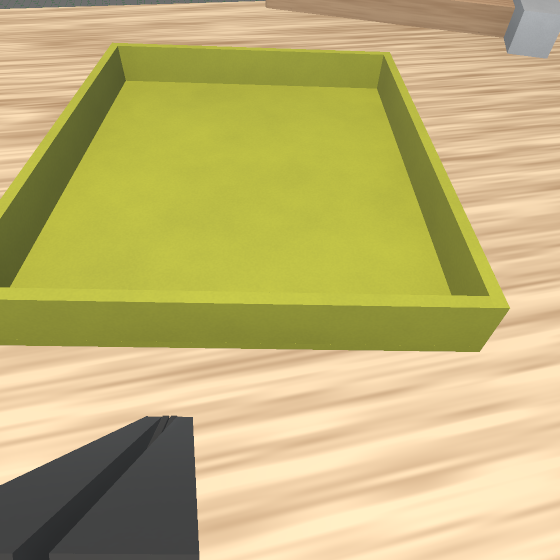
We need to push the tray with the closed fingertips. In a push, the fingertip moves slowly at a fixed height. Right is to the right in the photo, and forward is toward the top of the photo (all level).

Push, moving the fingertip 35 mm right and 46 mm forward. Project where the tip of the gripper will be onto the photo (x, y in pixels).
(315, 274)

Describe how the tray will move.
It slides, and turns counterclockwise by about 10° (seen from above).
